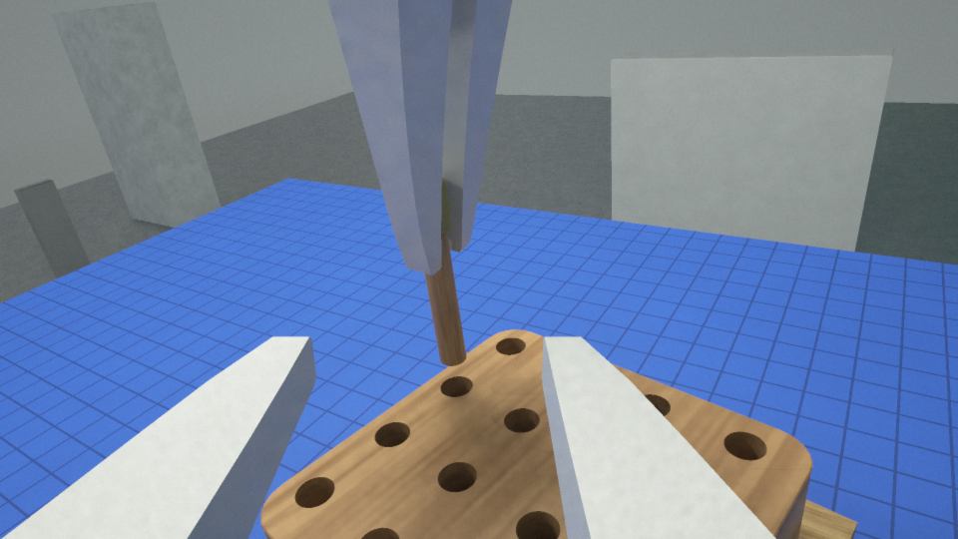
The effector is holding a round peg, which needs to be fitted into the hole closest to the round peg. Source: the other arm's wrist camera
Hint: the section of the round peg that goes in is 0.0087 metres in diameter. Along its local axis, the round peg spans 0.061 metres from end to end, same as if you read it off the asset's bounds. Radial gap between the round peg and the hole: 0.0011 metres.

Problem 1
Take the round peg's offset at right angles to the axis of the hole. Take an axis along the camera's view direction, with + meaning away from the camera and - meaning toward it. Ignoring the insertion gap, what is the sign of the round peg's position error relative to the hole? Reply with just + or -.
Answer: -
